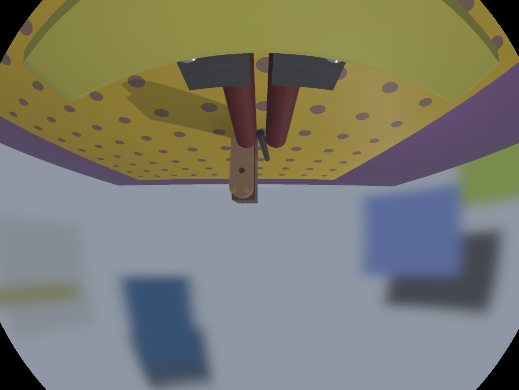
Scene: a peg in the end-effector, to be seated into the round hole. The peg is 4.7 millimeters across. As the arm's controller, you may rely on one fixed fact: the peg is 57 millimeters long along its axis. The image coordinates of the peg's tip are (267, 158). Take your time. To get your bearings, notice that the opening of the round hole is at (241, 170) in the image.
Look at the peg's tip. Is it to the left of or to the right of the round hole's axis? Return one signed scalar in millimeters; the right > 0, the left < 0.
+25
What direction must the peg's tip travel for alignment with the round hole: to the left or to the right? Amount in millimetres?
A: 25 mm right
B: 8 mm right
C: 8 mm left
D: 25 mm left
D
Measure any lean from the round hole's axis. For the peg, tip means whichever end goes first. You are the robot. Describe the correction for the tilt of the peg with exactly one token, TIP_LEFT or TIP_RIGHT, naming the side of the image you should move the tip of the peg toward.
TIP_LEFT
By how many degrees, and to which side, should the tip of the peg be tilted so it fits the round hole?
4.1° to the left
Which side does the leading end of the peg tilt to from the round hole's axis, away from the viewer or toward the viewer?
away
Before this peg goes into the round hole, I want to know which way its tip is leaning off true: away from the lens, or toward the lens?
Away from the lens
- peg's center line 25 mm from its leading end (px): (264, 149)
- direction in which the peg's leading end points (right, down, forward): [0.11, 0.08, 0.99]
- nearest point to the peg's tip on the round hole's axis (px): (239, 166)
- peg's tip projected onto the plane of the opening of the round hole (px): (267, 163)
